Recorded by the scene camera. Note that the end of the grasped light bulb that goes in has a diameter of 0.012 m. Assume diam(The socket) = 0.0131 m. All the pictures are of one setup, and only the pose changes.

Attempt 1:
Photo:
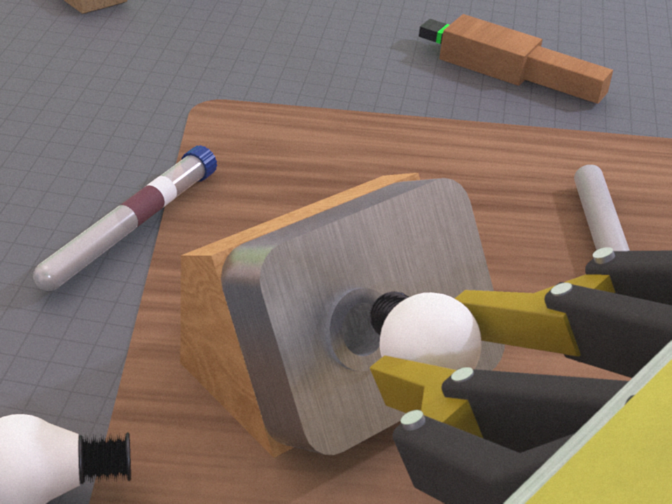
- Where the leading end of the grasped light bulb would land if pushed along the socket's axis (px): x=380, y=313

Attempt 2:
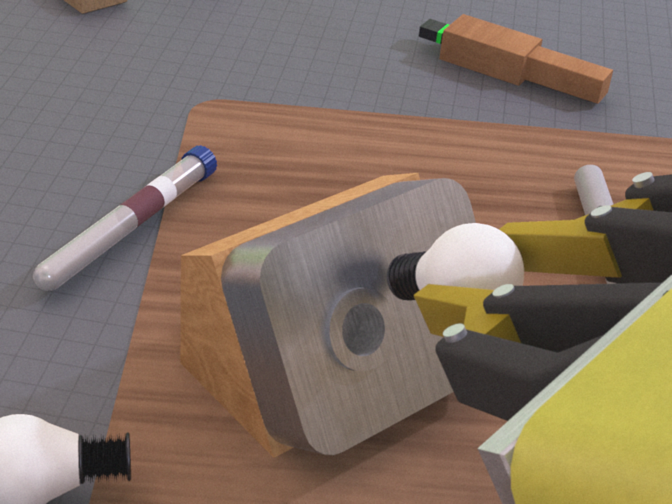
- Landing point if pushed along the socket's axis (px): x=392, y=276

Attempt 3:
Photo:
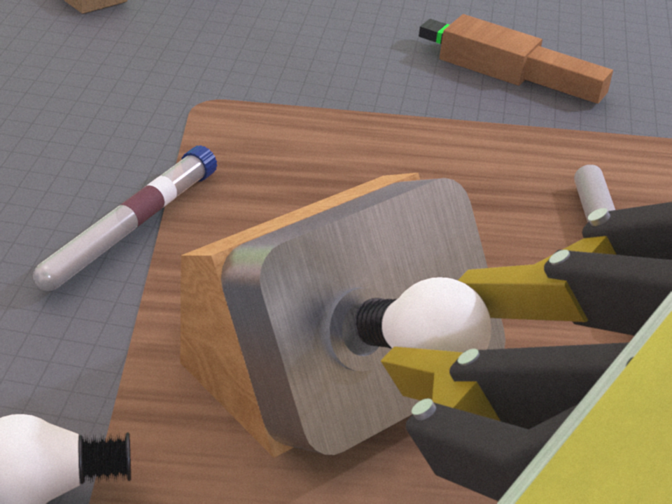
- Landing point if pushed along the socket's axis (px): x=361, y=320

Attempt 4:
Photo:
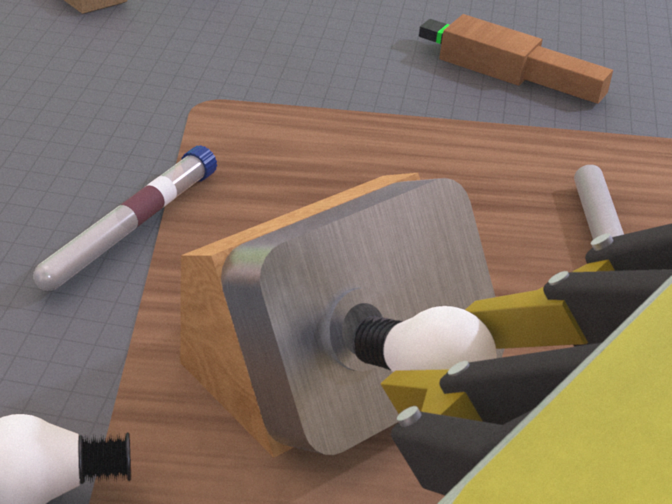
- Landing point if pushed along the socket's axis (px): x=351, y=337

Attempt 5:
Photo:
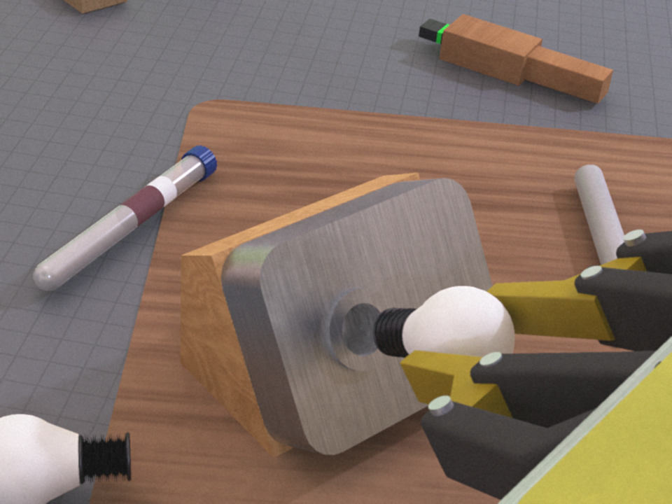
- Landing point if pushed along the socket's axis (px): x=363, y=329

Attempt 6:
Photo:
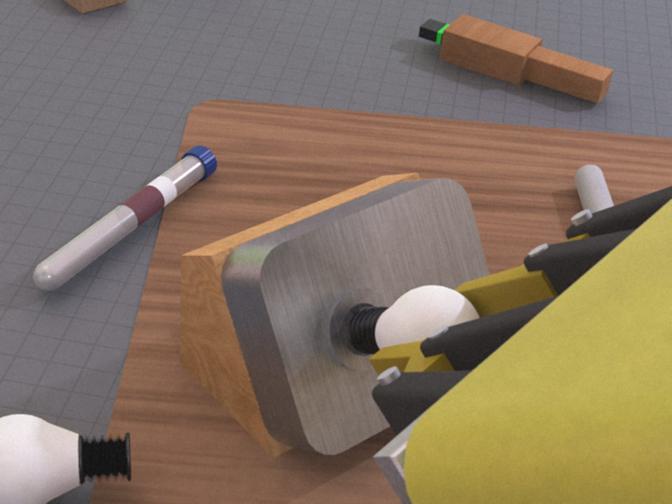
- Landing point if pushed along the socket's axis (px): x=365, y=329

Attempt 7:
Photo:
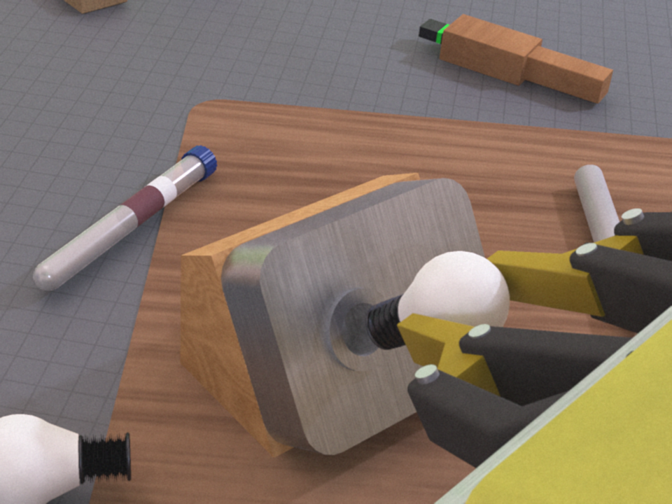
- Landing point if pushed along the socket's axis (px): x=369, y=326
